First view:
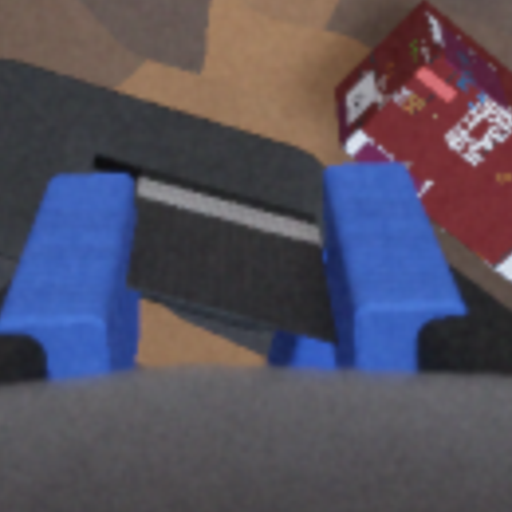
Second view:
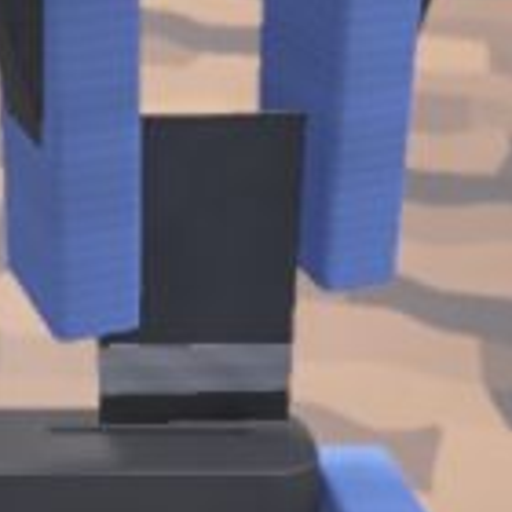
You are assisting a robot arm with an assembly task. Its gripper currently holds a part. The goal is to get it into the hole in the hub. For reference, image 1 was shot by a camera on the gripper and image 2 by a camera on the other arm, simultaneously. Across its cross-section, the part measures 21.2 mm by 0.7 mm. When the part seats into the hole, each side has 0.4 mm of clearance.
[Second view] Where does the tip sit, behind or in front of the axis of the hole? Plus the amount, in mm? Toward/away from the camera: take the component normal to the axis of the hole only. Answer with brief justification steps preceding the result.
Tip at (193, 421), hole at (148, 429)
Gap along the axis ≈ 0.7 mm
Pushed straight in, it lands at (193, 427)
Its miss has a component of 3.3 px away from the viewer
Scale that way ≈ 2.8 px/mm
Offset = 3.3 / 2.8 = 1.2 mm
Answer: 1.2 mm behind

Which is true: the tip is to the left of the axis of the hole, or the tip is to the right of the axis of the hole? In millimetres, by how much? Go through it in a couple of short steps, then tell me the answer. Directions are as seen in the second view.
Tip at (193, 421), hole at (148, 429)
Gap along the axis ≈ 0.7 mm
Pushed straight in, it lands at (193, 427)
Its miss has a component of 45.2 px to the right
Scale that way ≈ 8.99 px/mm
Offset = 45.2 / 8.99 = 5.0 mm
Answer: 5.0 mm right

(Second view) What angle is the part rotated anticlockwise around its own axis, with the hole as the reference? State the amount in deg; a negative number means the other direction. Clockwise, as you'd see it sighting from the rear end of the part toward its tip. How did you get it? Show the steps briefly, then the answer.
Across its tip, its midline runs from (100, 423) to (286, 418)
Matched to the hole, that would run from (100, 421) to (286, 420)
So it's rolled about 2° anticlockwise
Answer: 2

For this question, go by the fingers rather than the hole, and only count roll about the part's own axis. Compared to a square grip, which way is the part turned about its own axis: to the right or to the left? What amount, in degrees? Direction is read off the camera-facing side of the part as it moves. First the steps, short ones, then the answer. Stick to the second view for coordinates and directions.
Across its tip, its midline runs from (100, 423) to (286, 418)
Square in the fingers, that would run from (106, 439) to (277, 403)
So it's rolled about 18° to the left
Answer: 18° left

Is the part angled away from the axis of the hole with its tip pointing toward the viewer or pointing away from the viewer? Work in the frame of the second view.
away
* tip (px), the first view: (228, 194)
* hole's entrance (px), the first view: (184, 188)
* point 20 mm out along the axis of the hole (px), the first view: (197, 197)
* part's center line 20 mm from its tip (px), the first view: (229, 253)
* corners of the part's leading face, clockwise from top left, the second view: (100, 421), (285, 417), (286, 420), (100, 424)
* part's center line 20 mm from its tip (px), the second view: (197, 261)
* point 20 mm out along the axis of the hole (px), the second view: (149, 252)
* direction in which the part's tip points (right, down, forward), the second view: [0.01, 0.90, 0.44]
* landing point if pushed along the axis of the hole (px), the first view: (227, 193)
